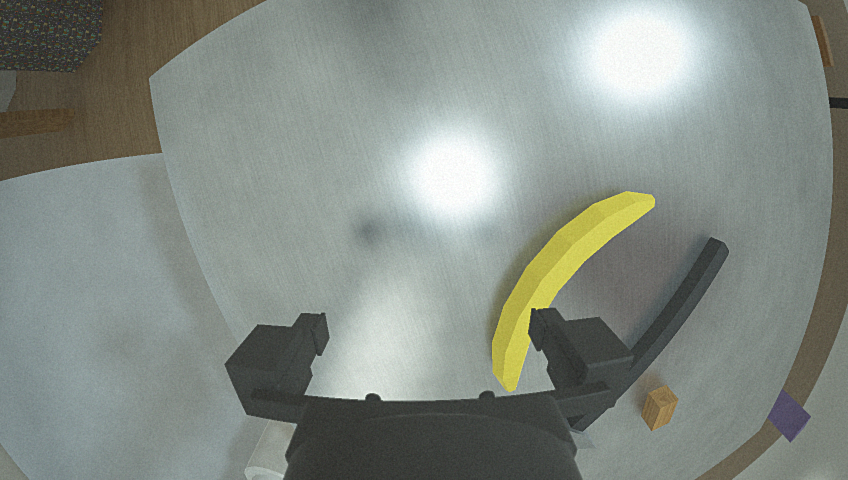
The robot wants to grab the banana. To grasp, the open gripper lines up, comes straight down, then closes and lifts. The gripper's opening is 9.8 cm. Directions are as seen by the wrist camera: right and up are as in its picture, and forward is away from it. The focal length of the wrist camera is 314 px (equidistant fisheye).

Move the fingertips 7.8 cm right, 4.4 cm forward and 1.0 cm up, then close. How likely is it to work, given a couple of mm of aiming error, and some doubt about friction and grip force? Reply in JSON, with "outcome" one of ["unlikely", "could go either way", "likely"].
{"outcome": "unlikely"}
